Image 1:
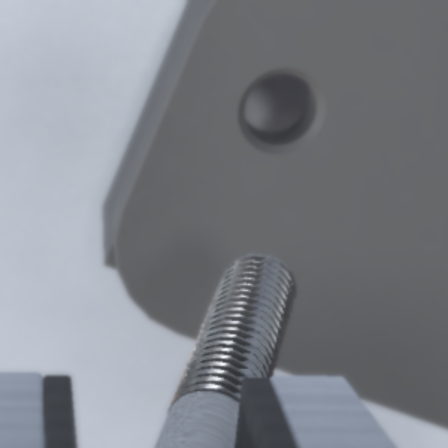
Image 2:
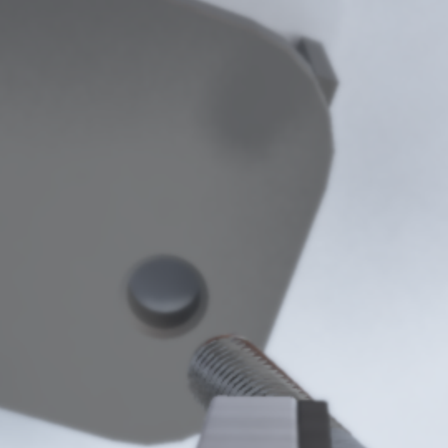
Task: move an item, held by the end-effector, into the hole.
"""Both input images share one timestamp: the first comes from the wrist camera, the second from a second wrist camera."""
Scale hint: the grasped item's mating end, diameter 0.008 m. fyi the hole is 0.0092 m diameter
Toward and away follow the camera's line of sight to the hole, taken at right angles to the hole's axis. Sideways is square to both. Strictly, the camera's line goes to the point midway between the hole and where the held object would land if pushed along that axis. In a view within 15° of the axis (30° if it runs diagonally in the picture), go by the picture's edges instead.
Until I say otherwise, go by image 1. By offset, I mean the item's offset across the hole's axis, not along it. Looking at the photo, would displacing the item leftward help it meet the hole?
No
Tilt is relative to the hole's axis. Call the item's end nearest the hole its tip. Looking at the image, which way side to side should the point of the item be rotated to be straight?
Left
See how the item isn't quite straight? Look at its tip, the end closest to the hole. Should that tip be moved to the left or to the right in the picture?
Left
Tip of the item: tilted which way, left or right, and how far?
16.1° to the right
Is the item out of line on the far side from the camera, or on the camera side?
On the far side from the camera, 3.6 mm.
